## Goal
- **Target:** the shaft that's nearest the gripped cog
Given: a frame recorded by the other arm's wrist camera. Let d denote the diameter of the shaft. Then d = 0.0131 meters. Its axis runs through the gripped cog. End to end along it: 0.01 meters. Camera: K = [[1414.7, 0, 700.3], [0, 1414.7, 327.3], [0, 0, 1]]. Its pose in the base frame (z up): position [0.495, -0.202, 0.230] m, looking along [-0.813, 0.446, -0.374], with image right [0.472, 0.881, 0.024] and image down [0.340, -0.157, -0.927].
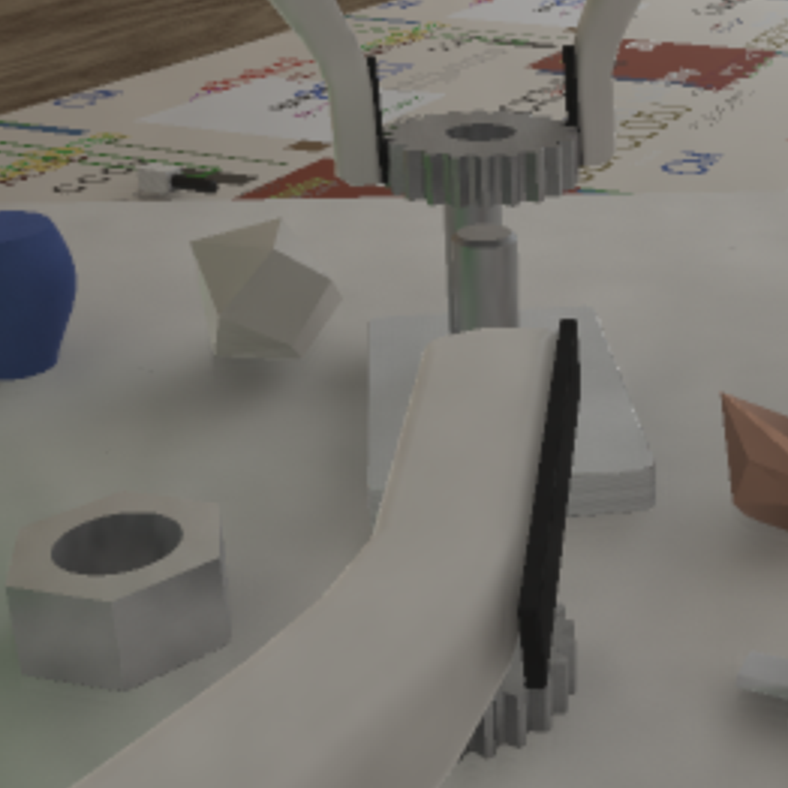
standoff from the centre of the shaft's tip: 10.7 mm
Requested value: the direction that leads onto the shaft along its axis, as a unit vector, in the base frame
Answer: [0.00, 0.00, -1.00]
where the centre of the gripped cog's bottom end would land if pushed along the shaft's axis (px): [484, 232]
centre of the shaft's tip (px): [484, 232]
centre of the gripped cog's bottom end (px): [482, 180]
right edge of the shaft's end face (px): [511, 231]
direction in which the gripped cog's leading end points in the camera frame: [-0.02, 0.93, 0.37]
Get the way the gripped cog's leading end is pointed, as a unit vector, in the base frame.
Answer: [0.00, 0.00, -1.00]
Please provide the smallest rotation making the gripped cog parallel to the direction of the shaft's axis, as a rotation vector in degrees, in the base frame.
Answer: [0, 0, 0]
